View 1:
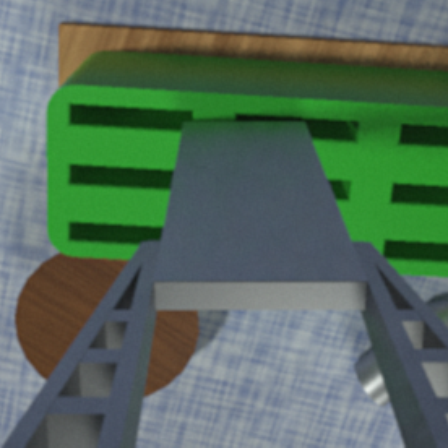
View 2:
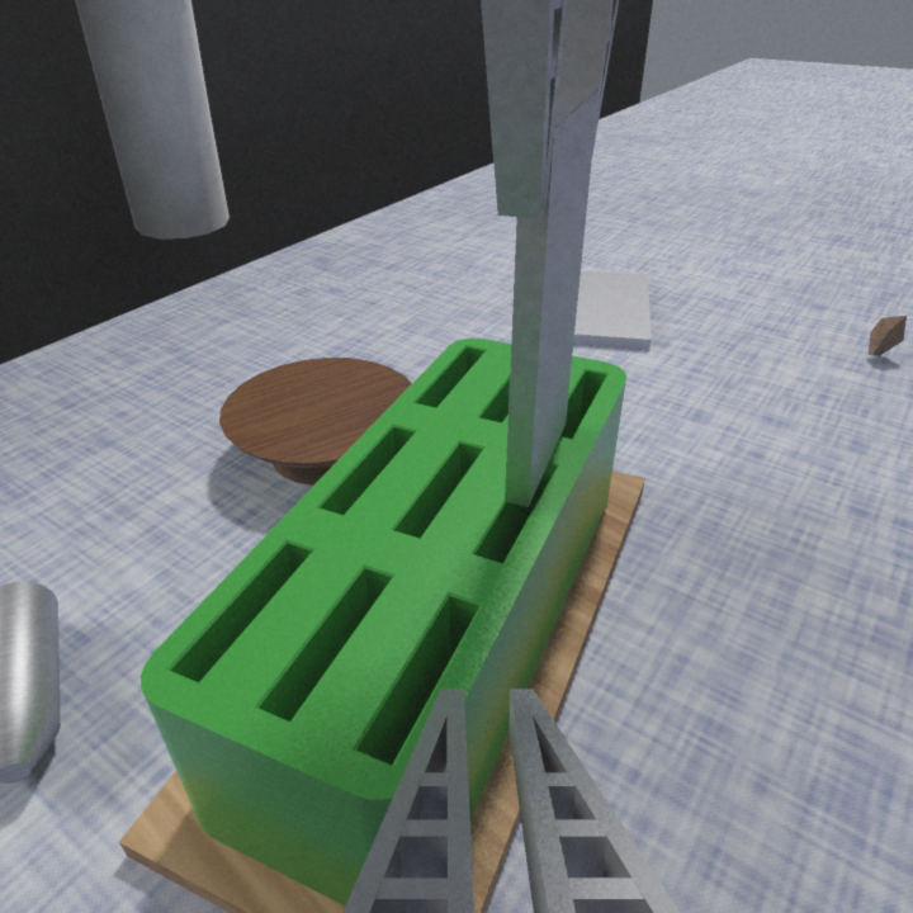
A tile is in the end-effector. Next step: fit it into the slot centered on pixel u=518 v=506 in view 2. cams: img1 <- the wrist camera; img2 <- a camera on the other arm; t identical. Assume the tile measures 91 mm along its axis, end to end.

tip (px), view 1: [243, 130]
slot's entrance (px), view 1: [296, 127]
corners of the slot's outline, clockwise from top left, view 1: [236, 113], [359, 121], [356, 141], [234, 134]
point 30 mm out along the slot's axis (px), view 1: [309, 163]
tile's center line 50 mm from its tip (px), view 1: [250, 198]
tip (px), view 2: [537, 460]
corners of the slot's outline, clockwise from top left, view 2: [531, 459], [556, 465], [503, 562], [474, 553]
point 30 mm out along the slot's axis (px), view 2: [524, 409]
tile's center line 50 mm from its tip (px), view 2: [549, 292]
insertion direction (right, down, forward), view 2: [0.02, 0.80, 0.59]
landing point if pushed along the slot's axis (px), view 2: [536, 466]
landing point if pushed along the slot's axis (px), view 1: [243, 128]

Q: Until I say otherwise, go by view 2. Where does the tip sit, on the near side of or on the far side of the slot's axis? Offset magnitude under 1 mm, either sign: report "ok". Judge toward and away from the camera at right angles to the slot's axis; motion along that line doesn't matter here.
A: far side

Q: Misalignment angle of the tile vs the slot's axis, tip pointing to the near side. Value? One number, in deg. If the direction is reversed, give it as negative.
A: 0

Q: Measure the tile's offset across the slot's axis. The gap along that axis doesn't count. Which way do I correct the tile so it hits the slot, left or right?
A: left

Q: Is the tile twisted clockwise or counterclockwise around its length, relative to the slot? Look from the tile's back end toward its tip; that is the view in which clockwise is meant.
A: counterclockwise

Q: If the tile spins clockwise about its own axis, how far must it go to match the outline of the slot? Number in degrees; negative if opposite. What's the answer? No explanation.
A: 4

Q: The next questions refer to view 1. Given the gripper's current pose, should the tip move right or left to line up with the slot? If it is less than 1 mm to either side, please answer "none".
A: right

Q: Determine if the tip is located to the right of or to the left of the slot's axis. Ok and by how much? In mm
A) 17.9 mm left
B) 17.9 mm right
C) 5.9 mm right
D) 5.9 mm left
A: A
